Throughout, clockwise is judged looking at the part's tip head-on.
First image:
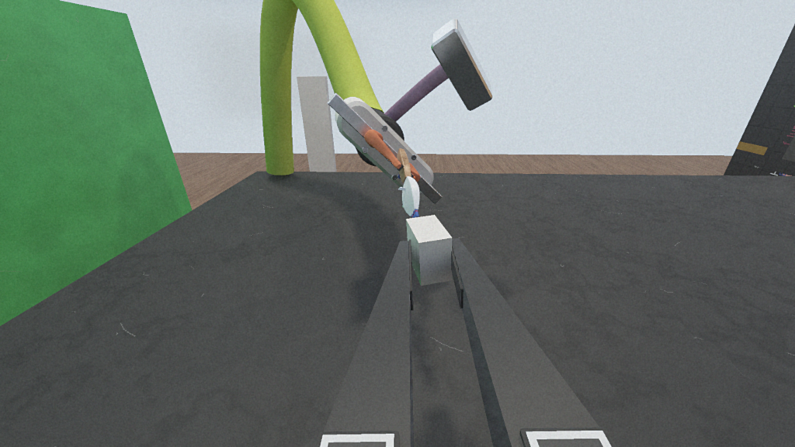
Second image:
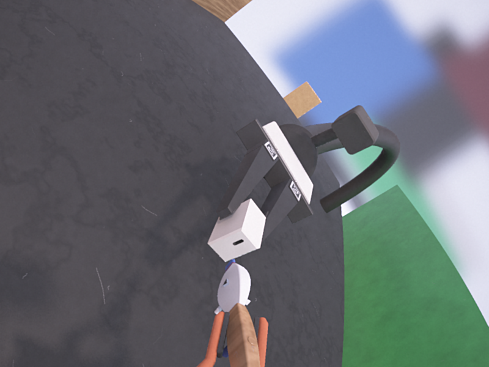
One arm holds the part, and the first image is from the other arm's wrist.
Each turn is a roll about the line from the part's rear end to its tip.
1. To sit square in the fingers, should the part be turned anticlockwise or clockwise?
clockwise
